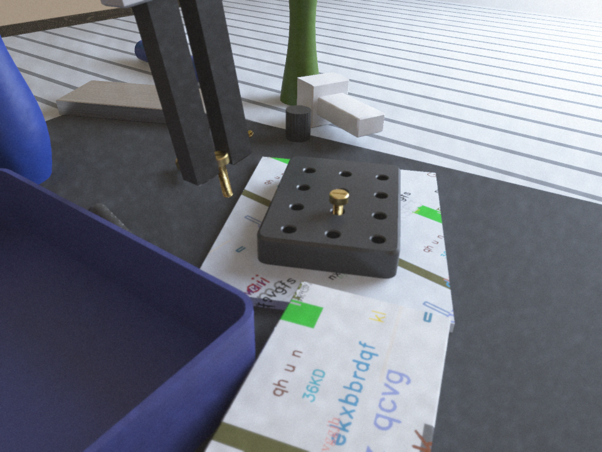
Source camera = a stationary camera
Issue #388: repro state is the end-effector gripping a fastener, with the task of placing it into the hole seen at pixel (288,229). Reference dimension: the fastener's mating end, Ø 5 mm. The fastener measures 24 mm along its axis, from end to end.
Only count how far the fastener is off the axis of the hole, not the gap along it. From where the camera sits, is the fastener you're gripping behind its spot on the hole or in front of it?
Behind
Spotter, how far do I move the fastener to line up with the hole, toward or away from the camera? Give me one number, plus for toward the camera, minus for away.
+33.3 mm
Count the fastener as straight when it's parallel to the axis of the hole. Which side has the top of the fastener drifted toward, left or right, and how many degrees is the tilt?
Left, 8°
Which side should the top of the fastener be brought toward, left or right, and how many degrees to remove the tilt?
Right, 8°
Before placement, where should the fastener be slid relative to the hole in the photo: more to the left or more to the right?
It should be slid more to the right.
